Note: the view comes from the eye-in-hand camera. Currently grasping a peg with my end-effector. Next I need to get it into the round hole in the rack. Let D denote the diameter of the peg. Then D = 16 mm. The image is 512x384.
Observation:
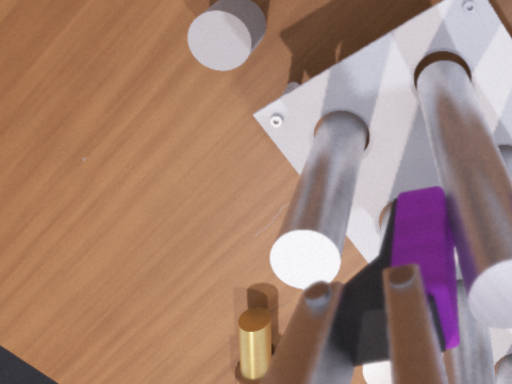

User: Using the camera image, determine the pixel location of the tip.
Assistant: (442, 84)
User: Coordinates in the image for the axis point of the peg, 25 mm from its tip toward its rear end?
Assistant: (457, 128)
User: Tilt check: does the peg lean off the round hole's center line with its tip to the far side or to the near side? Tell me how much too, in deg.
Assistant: 4.2° to the near side
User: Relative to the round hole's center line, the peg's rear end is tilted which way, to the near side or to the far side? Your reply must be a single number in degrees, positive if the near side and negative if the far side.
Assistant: -4.2
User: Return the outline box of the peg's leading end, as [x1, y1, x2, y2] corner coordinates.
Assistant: [417, 60, 468, 107]
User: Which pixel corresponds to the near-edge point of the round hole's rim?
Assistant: (441, 52)
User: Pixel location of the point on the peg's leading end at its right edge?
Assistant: (468, 81)
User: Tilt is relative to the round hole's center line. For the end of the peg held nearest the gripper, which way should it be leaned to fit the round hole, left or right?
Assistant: left
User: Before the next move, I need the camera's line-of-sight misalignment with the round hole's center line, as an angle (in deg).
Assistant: 23.7
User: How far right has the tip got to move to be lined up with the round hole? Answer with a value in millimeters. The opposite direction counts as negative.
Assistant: -0.1
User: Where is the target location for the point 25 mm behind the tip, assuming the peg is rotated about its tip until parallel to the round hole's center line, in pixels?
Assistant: (444, 122)
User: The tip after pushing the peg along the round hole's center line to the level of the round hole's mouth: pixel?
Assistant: (442, 79)
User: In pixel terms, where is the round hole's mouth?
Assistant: (442, 79)
